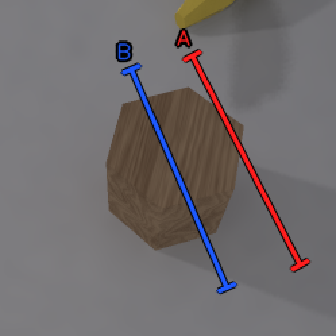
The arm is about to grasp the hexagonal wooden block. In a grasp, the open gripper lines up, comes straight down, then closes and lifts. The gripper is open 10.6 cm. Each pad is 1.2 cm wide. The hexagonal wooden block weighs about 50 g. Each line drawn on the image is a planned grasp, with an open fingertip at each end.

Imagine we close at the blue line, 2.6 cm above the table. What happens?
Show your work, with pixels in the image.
Open fingertips: (131, 69) and (226, 287)
Way in: clear.
The fingers overlap it by 1.7 cm from their tips.
Width at the pads: 4.7 cm
Once gripped, the pads press on it head-on.
Weight: about 50 g
Center of mass: (171, 171), 0.1 cm horizontally from the middle of where it's gripped
The pads can hold that.
Answer: It's held firmly, and lifts cleanly.
